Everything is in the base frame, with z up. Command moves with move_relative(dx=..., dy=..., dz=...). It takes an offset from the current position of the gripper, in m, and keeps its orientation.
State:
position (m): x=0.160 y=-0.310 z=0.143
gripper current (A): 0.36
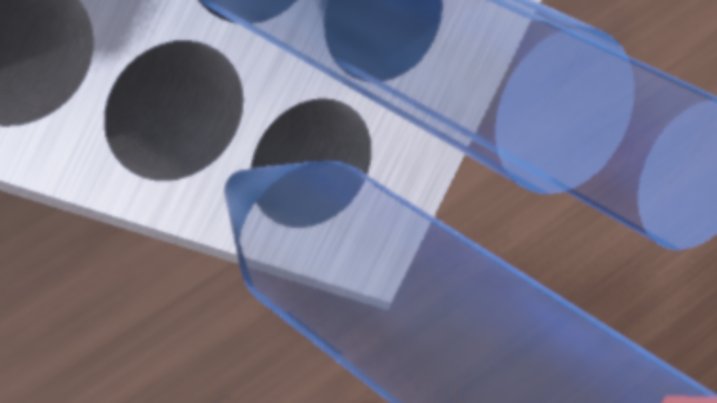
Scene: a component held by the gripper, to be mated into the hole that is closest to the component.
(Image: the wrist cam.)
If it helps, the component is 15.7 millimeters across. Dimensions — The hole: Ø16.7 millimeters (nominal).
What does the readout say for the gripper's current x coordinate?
0.160 m
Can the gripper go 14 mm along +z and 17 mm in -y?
move_relative(dx=0.000, dy=-0.017, dz=0.014)
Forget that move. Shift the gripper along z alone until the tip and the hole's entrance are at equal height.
move_relative(dx=0.000, dy=0.000, dz=-0.021)
